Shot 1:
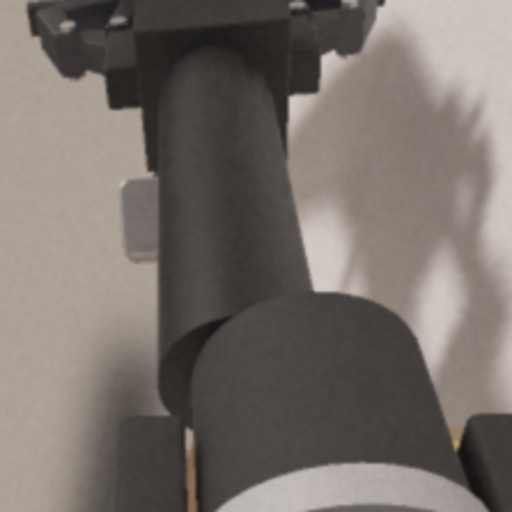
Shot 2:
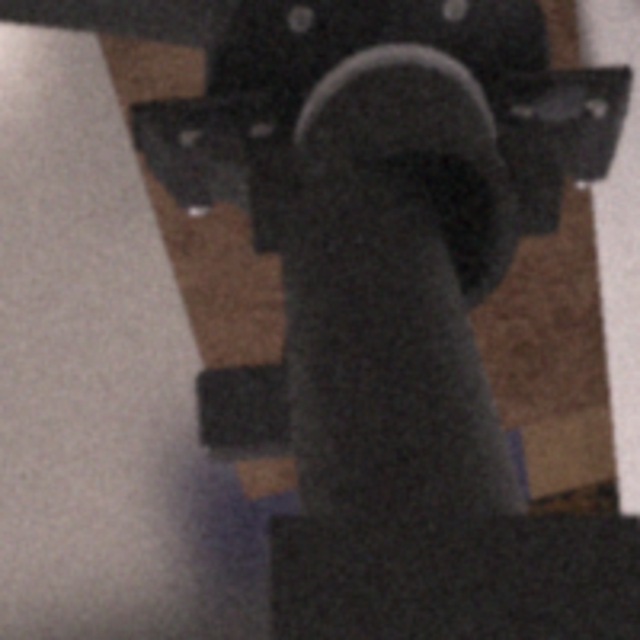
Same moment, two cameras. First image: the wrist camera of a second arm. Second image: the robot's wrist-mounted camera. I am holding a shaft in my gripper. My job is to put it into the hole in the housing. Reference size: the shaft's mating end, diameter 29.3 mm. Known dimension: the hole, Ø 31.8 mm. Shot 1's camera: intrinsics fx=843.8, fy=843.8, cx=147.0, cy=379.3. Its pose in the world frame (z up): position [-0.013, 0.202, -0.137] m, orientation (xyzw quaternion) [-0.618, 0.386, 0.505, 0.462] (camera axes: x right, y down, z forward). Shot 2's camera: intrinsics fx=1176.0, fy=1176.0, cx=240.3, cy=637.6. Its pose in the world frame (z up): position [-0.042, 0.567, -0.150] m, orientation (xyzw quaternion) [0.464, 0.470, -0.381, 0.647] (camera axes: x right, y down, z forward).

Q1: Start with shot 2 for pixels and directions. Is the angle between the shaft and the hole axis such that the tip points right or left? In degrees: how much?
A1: 0 degrees
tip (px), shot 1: [243, 382]
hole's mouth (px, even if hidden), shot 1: [306, 383]
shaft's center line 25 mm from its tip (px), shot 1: [234, 292]
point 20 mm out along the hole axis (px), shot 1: [292, 309]
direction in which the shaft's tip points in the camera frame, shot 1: [-0.01, 0.68, -0.73]
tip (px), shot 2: [359, 241]
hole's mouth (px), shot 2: [415, 237]
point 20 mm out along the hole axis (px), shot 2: [429, 288]
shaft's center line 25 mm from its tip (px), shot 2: [370, 306]
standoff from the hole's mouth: 1 mm
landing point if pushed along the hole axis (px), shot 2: [358, 239]
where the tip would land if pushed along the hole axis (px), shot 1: [243, 385]
